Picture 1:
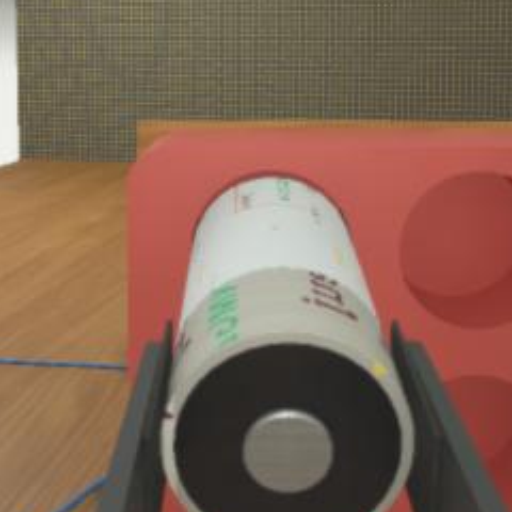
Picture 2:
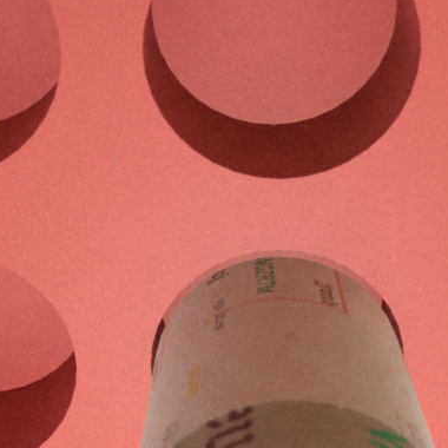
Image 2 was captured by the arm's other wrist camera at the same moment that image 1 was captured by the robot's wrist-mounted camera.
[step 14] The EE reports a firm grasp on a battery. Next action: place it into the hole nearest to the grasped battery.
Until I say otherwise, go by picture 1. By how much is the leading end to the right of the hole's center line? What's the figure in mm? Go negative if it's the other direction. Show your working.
Leading end at [271, 252], hole at [271, 249]
Gap along the axis ≈ 2.1 mm
Pushed straight in, it lands at [271, 249]
Its miss has a component of 0.0 px right
Scale that way ≈ 4.68 px/mm
Offset = 0.0 / 4.68 = 0.0 mm
=> 0.0
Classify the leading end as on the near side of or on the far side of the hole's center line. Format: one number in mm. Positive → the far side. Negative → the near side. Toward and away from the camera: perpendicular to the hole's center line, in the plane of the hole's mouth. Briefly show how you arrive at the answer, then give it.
Picture 1: leading end at [271, 252], hole at [271, 249]
Picture 2: leading end at [278, 373], hole at [277, 364]
Let g be the gap along the axis, d the offset away from picture 1's camera, and s the offset to the right in picture 1
s ≈ 0.0 mm
In picture 1 it looks 0.5 mm out along the axis: 0.28 g + 0.96 d = 0.5
In picture 2 it looks 1.2 mm out along the axis: 0.52 g - 0.85 d - 0.02 s = 1.2
Solving: g = 2.1 mm, d = -0.1 mm
=> -0.1
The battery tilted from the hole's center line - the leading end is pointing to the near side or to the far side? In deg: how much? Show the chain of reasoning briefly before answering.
If it were straight, the battery would be seen about 16° from end-on
It's seen about 24° from end-on
Its back end leans 24 - 16 = 8° to the far side, so its leading end points to the near side
=> near side, 8°
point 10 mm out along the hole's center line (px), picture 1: [272, 263]
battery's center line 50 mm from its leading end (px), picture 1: [283, 396]
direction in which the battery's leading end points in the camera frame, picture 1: [0.00, -0.20, 0.98]
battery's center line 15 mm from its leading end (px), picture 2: [282, 425]
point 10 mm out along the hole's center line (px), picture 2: [281, 406]
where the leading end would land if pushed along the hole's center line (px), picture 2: [277, 365]
